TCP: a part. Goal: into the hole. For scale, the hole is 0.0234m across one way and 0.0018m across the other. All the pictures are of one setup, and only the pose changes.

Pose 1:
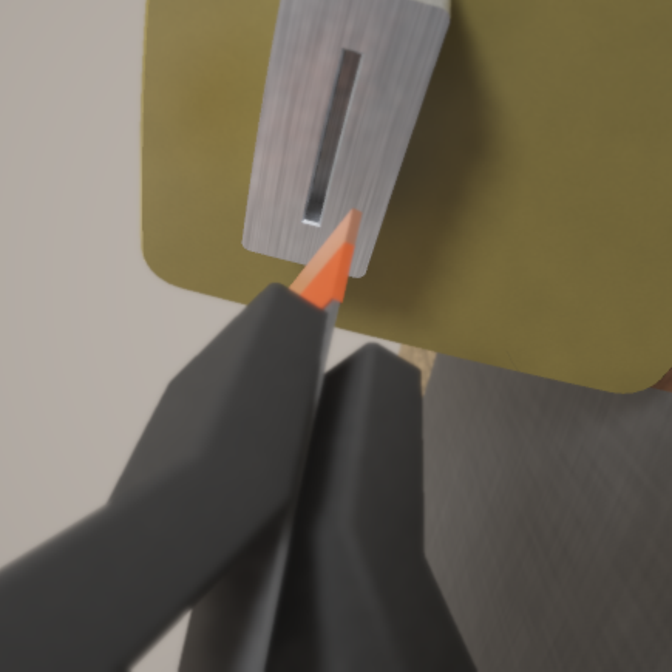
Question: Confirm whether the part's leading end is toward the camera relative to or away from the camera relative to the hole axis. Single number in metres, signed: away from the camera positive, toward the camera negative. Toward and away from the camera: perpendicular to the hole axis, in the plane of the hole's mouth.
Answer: 0.0068
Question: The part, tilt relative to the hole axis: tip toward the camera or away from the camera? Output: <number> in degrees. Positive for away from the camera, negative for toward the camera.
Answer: -8
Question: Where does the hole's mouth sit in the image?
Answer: (329, 145)

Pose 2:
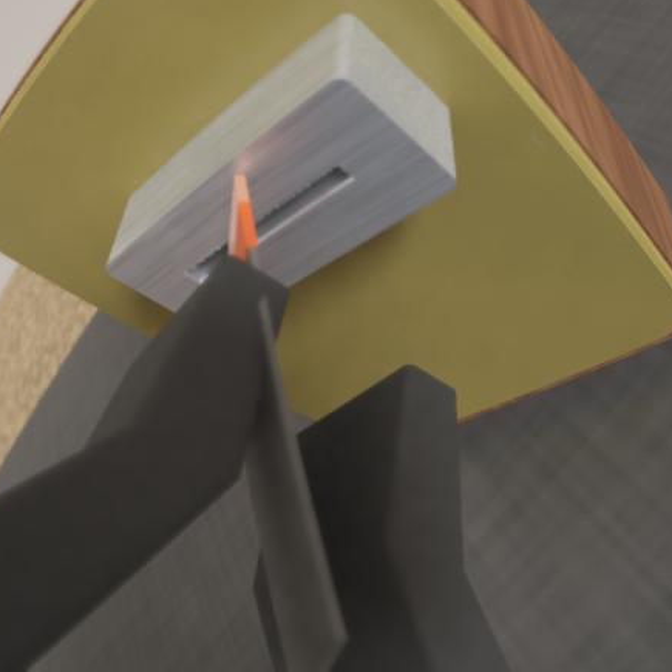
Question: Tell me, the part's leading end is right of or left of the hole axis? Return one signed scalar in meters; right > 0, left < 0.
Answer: -0.0022
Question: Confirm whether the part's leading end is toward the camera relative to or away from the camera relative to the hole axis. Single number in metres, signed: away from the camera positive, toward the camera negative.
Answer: 0.0039
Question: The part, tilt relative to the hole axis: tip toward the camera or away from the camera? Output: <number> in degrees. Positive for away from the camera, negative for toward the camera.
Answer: 10
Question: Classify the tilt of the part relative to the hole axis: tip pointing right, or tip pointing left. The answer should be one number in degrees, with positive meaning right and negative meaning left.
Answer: -13
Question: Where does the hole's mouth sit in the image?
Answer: (260, 230)

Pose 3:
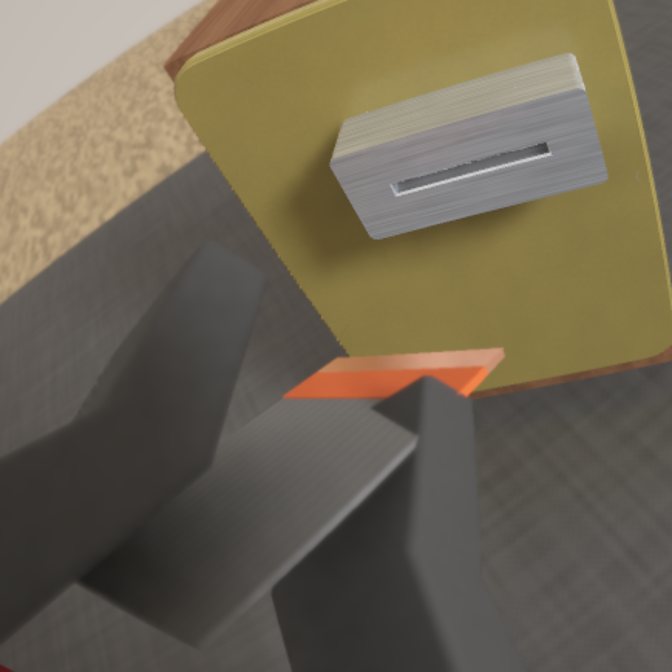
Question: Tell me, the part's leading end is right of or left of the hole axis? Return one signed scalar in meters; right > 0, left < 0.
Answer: -0.0055
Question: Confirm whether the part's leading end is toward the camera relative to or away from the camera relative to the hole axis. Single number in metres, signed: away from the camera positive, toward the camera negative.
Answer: 0.0024
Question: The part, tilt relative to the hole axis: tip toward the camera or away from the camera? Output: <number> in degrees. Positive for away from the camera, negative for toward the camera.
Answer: 20
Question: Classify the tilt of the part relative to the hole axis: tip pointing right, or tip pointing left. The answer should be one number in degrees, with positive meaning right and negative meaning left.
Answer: 27
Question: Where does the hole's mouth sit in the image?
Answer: (469, 169)

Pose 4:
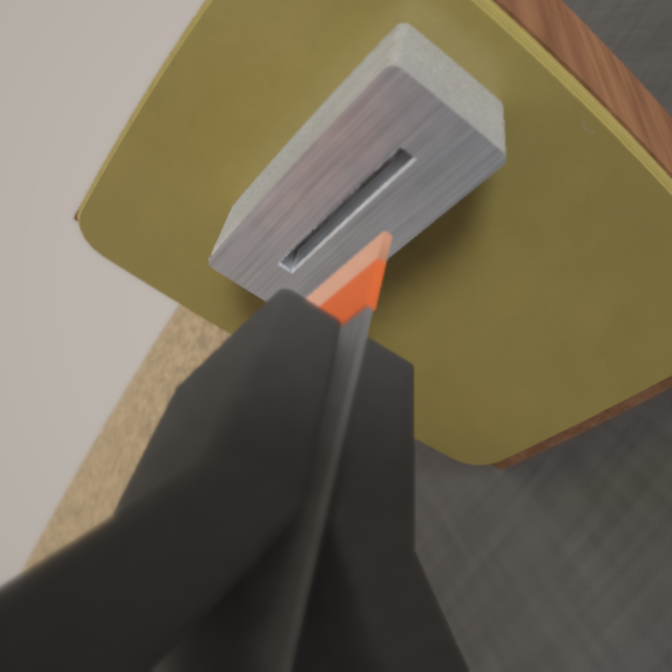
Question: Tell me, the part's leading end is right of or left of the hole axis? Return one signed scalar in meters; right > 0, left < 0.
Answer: -0.0001
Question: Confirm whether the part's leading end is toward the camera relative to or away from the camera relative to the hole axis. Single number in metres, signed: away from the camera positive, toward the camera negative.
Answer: 0.0019
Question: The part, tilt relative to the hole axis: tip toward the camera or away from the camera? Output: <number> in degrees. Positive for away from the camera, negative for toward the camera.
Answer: 1
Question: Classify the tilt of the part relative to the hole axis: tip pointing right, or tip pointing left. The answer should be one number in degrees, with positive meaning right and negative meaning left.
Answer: 3
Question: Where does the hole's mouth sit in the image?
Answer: (340, 215)

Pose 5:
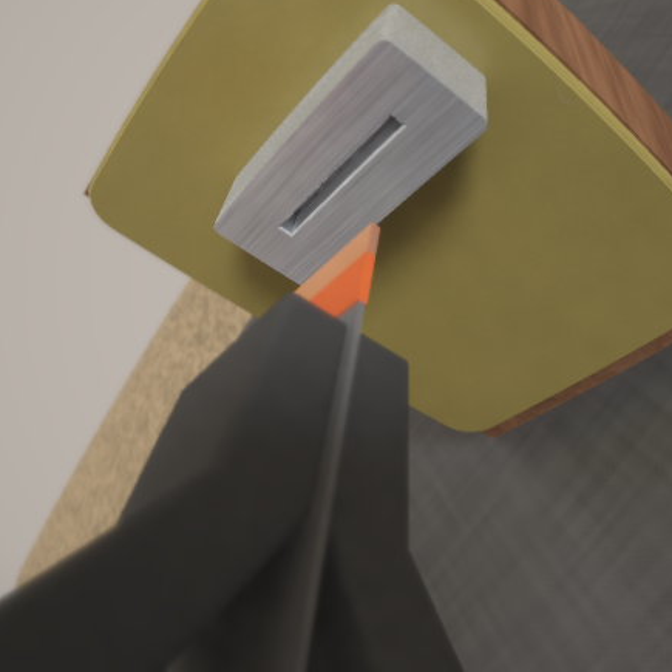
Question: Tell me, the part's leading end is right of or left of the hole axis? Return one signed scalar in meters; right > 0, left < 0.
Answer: 0.0000
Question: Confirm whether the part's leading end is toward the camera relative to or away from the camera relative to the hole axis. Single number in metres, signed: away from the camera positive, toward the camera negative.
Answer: 0.0000
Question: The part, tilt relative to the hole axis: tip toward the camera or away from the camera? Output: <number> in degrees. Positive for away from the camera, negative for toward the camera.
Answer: 0
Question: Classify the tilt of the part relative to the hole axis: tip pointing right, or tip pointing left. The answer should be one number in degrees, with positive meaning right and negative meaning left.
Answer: 0
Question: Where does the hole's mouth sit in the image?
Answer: (336, 180)
